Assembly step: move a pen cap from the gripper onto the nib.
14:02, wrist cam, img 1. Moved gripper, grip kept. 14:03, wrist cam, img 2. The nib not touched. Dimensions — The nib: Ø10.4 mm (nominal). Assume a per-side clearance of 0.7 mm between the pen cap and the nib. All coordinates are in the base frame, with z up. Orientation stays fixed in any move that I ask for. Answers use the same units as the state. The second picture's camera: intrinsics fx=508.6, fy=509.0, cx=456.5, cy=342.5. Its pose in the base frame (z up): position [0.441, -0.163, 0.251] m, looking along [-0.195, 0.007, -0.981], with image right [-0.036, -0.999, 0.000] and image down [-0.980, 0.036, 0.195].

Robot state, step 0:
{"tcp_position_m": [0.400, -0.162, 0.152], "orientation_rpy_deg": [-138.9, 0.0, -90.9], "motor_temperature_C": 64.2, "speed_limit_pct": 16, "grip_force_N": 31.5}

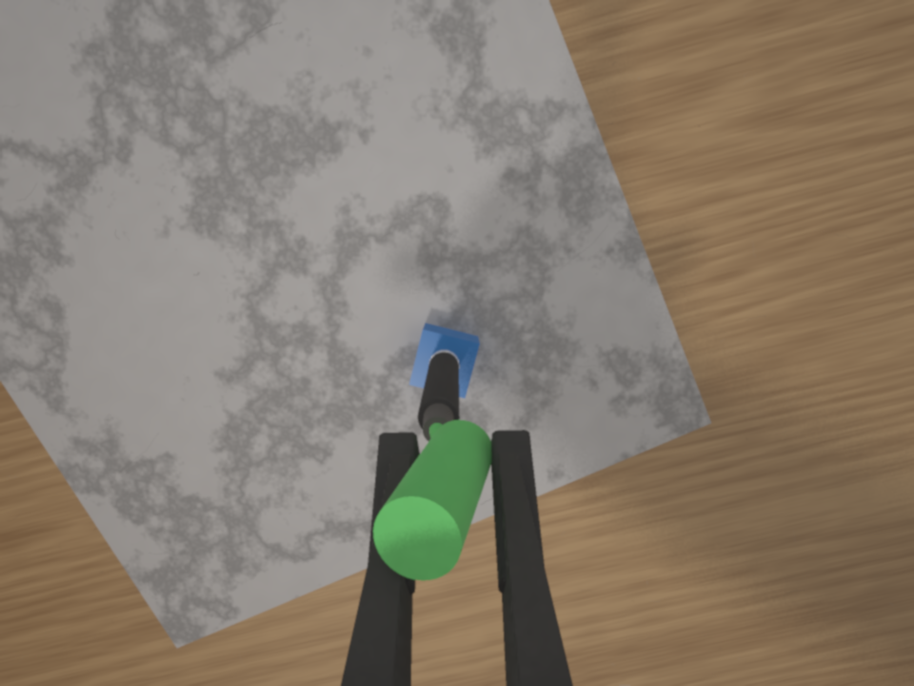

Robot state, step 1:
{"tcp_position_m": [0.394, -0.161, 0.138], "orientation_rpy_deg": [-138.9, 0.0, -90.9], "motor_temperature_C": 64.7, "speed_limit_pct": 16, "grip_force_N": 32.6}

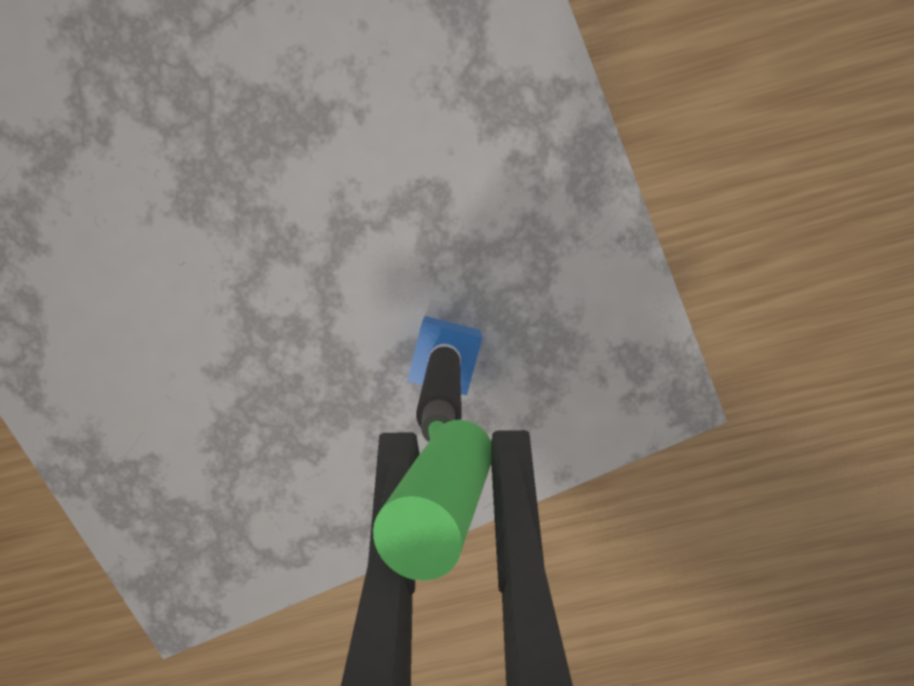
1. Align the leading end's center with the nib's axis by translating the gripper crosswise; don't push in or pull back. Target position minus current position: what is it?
[-0.004, 0.007, 0.000]
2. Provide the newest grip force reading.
32.6 N
